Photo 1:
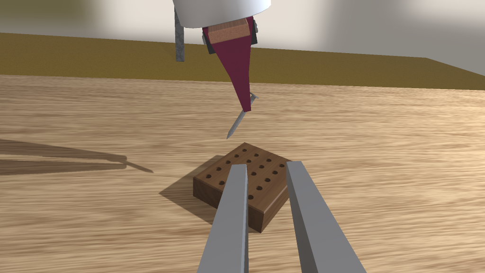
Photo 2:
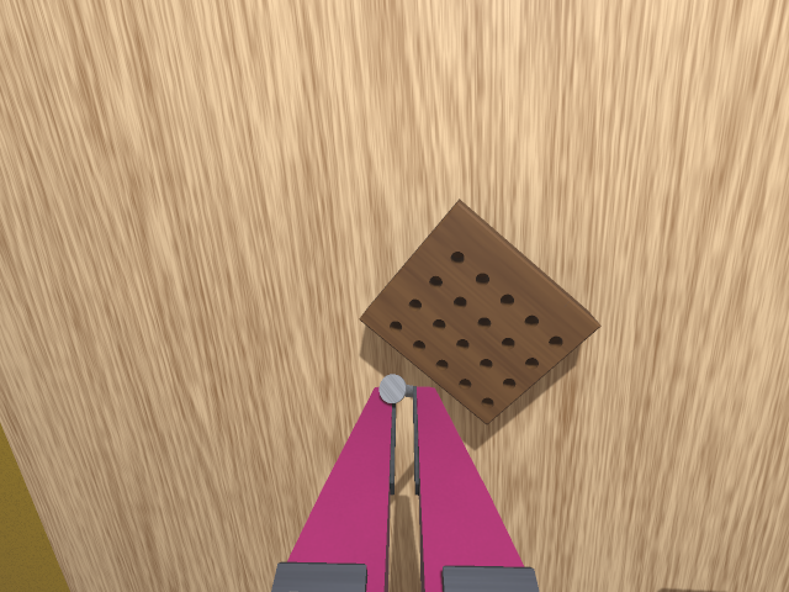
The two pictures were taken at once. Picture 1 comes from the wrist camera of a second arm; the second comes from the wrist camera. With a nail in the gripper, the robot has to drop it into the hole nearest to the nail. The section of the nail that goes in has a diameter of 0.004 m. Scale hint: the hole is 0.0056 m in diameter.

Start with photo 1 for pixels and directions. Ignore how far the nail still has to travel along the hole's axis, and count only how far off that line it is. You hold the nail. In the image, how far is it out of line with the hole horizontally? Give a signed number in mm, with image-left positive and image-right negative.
+2.1 mm
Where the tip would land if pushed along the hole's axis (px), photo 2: (439, 369)
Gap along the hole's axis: 23.0 mm
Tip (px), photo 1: (226, 139)
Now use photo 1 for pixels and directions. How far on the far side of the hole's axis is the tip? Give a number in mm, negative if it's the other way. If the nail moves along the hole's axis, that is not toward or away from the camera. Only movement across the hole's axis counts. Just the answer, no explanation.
+0.9
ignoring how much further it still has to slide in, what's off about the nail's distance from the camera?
it's too far
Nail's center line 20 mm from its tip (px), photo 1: (239, 119)
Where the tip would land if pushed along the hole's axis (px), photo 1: (225, 161)
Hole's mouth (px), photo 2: (442, 365)
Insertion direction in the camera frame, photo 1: [-0.09, 0.88, 0.47]
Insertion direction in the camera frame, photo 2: [0.18, -0.31, 0.93]
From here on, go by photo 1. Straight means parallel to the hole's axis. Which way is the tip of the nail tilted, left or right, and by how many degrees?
Left, 28 degrees
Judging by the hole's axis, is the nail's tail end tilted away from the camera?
Yes
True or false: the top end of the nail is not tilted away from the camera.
False
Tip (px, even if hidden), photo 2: (435, 394)
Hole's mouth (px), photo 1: (227, 162)
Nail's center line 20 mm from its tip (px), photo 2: (418, 392)
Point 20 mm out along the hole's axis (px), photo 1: (228, 142)
